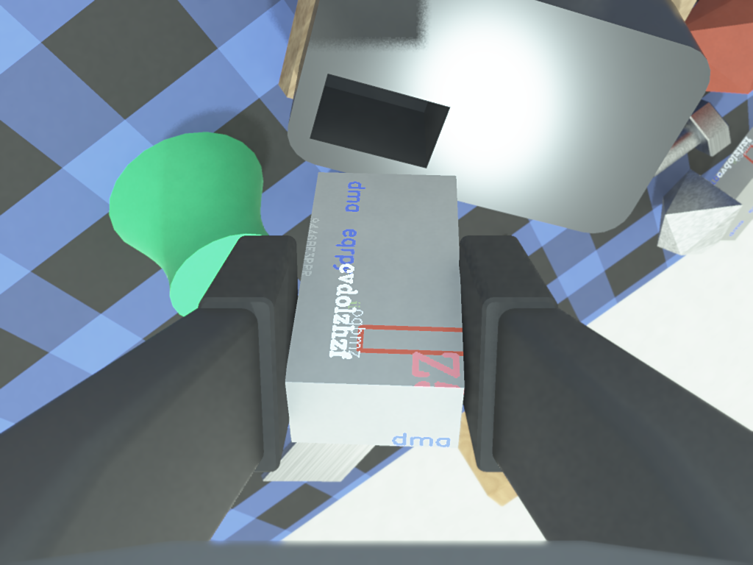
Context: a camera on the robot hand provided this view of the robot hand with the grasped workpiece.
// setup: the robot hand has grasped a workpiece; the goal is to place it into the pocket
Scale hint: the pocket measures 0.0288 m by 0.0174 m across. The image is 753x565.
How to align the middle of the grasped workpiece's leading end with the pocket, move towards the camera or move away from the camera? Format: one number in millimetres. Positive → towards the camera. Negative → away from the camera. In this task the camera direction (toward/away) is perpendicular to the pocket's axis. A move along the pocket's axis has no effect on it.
-4.5
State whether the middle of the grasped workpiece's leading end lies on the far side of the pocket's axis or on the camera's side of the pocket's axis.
Camera's side
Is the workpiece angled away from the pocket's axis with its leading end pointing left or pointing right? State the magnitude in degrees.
2° right
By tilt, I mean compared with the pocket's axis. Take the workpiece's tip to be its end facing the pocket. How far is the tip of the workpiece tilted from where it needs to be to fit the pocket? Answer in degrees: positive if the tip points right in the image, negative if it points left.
+2°
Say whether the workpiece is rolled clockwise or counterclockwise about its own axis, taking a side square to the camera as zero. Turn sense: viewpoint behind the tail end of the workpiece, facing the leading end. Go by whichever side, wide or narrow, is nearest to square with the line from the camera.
Counterclockwise
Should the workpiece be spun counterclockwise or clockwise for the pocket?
Clockwise
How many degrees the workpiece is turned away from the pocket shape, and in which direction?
16° counterclockwise
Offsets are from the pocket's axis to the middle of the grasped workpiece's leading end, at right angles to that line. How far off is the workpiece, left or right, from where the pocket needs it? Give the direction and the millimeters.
2.1 mm right
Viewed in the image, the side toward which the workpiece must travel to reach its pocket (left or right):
Left
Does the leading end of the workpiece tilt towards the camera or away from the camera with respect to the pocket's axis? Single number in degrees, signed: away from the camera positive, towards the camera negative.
-2
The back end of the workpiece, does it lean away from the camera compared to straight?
Yes
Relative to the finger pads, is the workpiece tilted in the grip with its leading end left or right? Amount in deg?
3° right
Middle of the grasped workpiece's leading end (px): (386, 204)
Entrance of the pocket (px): (379, 123)
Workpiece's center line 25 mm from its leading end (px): (381, 294)
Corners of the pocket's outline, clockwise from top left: (327, 73), (450, 106), (426, 168), (309, 138)
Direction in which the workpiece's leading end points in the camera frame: [0.04, -0.69, 0.73]
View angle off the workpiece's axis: 38°
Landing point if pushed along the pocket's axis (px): (388, 105)
